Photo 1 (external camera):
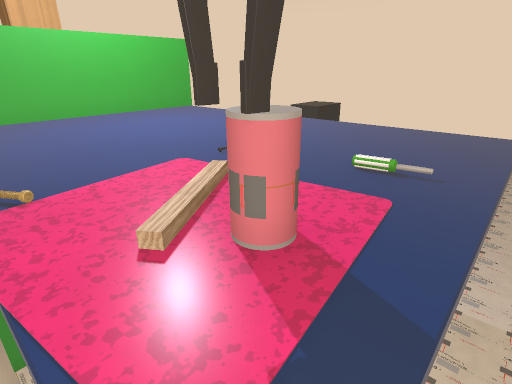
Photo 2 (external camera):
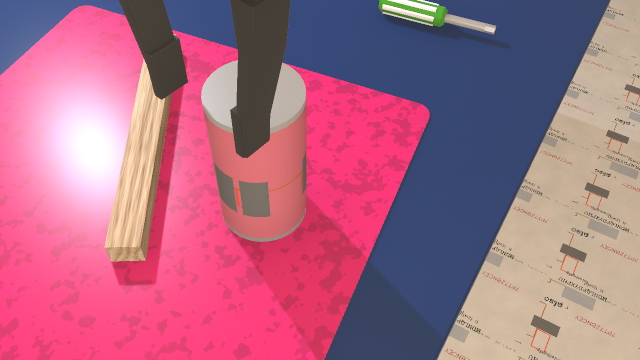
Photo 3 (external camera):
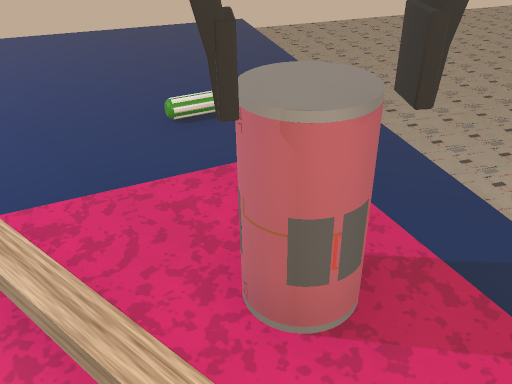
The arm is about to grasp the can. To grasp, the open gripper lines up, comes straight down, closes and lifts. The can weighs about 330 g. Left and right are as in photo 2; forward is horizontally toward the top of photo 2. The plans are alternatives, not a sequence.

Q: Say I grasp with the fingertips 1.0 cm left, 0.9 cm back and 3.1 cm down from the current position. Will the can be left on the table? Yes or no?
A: Yes

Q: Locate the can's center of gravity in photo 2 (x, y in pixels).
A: [259, 155]

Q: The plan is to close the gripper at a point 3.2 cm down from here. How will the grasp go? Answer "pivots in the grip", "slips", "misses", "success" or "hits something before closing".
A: slips

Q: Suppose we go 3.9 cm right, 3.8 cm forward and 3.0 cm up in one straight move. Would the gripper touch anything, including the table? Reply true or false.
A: false

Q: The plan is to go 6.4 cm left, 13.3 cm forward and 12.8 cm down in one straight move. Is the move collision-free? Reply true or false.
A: false

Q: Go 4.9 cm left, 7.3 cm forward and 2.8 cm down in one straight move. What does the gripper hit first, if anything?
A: The can
